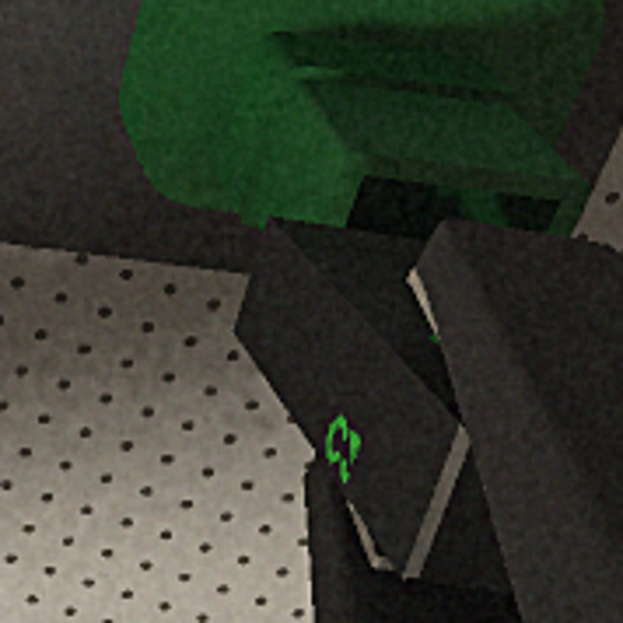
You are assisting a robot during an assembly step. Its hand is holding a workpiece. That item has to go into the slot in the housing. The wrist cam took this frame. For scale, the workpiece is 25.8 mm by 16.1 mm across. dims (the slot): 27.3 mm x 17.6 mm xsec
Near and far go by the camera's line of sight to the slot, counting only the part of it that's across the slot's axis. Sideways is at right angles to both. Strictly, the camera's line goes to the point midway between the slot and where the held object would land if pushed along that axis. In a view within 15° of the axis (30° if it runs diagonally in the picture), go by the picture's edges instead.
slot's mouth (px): [439, 243]
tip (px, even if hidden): [347, 287]
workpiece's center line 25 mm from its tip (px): [431, 377]
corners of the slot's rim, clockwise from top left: [363, 175], [561, 200], [512, 309], [323, 284]
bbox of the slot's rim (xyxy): [323, 175, 561, 309]
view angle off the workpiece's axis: 31 deg
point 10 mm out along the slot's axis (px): [468, 281]
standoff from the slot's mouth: 17.3 mm
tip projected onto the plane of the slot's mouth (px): [307, 222]
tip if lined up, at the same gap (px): [491, 311]
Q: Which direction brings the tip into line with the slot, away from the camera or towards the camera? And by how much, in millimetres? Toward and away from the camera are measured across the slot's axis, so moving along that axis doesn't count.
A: away, 14.0 mm
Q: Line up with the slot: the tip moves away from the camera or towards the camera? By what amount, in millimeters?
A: away, 14.0 mm
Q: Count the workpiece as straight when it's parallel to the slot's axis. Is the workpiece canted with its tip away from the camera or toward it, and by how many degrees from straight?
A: Tip away from the camera, 6°
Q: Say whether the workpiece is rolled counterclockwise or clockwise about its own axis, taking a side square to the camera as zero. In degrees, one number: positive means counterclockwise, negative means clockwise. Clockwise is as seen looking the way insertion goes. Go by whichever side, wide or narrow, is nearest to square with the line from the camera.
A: 35
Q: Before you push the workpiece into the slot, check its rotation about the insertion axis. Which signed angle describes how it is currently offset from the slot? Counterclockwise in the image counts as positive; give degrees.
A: -2°
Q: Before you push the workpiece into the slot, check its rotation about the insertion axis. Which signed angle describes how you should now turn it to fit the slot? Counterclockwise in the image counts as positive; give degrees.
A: +2°
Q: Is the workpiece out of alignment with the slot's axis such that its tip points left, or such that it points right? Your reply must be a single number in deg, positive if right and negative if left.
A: -7
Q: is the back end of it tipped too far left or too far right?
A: right
